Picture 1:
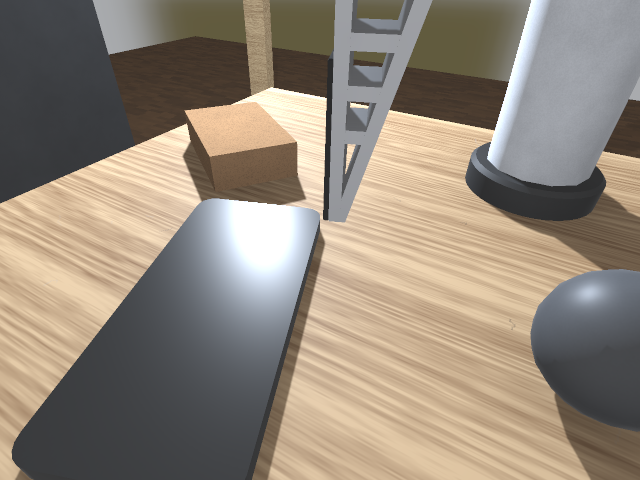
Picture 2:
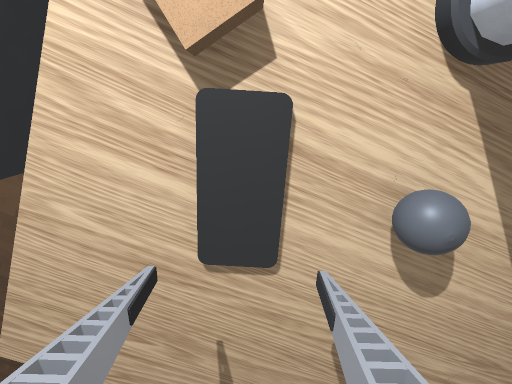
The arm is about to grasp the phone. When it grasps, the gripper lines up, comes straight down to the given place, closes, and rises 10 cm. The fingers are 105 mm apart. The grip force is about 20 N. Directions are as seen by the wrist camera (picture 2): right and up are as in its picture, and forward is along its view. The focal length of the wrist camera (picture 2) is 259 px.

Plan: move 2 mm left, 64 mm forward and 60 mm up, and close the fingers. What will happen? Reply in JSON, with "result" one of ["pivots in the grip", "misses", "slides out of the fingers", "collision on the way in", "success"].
{"result": "success"}
